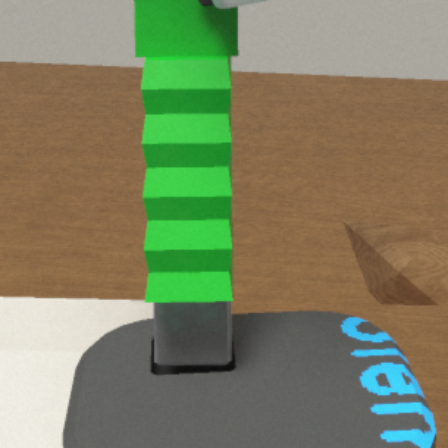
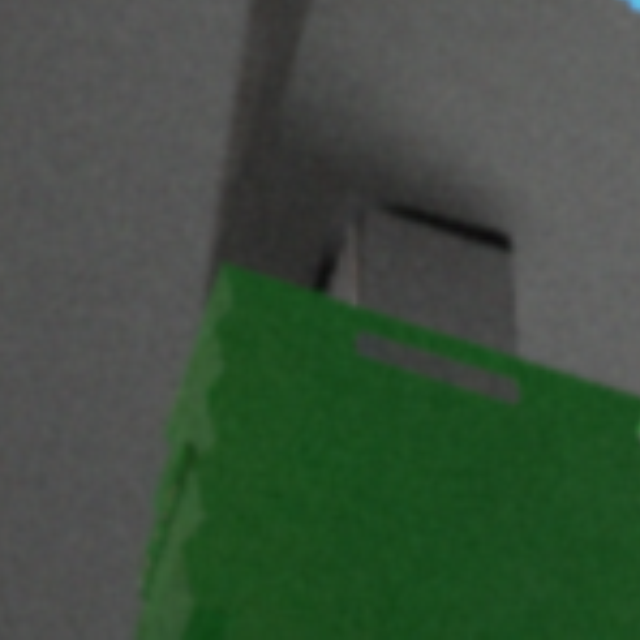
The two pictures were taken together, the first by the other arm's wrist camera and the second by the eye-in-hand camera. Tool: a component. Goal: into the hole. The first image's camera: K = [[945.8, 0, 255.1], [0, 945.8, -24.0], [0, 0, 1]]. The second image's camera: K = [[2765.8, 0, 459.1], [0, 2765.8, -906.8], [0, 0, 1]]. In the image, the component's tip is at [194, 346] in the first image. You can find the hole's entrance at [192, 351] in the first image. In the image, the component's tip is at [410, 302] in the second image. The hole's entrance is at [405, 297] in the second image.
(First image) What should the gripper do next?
Roll the component 3° counterclockwise, as seen from its tail end. Then slide it straight in.
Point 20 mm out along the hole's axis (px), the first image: [189, 125]
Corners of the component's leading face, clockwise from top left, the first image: [159, 329], [231, 328], [231, 365], [153, 366]
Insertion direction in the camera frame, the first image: [0.00, 0.99, 0.11]
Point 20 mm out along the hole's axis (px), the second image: [399, 622]
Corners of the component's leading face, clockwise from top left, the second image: [358, 201], [515, 251], [462, 402], [305, 352]
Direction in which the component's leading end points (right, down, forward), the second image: [-0.01, -0.08, 1.00]
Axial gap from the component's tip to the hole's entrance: 0.5 mm
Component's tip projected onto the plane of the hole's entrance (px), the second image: [410, 295]
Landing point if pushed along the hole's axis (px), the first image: [194, 352]
